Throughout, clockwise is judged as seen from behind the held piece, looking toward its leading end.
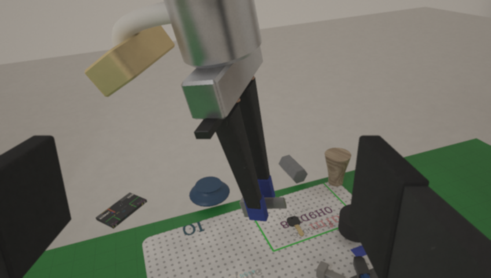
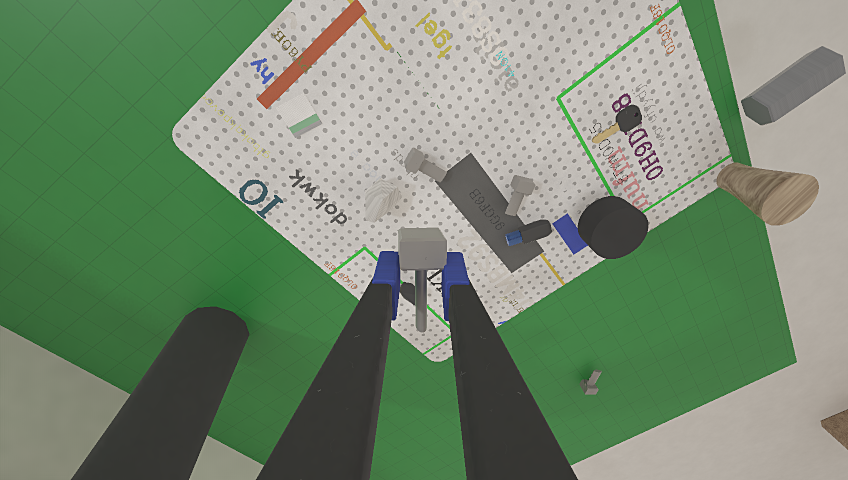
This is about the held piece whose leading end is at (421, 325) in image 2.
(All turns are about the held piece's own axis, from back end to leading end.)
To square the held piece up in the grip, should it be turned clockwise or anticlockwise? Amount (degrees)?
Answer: 6° clockwise
